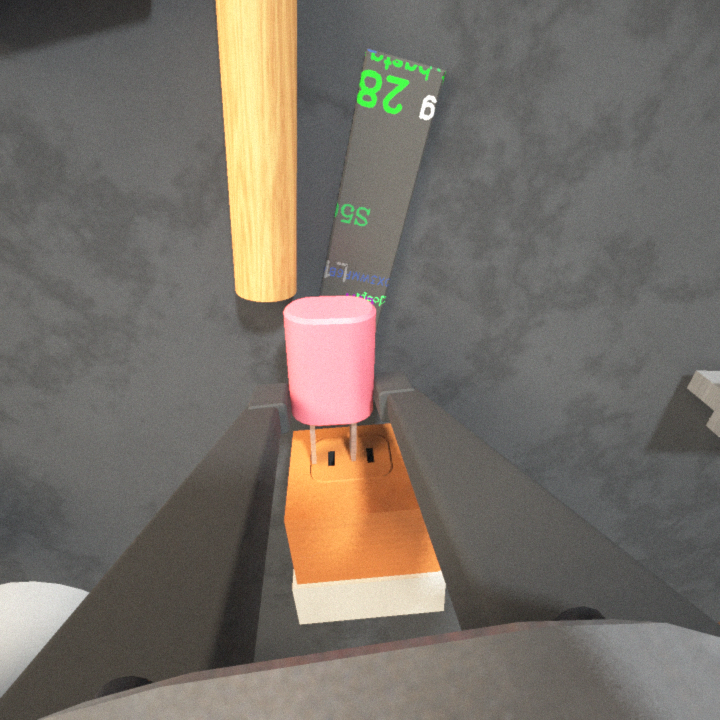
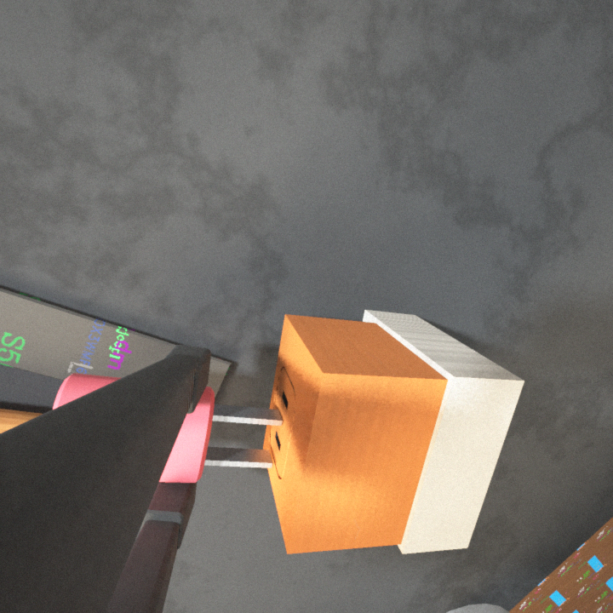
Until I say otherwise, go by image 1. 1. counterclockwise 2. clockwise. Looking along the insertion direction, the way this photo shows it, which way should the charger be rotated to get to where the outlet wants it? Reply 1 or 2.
2

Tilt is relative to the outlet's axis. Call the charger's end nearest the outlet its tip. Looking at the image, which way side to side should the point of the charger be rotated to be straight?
Right

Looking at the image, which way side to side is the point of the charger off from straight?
Left

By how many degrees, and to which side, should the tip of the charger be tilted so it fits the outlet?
4° to the right

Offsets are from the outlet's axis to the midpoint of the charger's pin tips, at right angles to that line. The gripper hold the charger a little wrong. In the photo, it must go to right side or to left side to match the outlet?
Right side

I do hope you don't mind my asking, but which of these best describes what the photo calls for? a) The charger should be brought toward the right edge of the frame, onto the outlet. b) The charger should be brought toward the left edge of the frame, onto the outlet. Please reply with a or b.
a

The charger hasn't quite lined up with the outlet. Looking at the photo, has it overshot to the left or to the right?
It has overshot to the left.
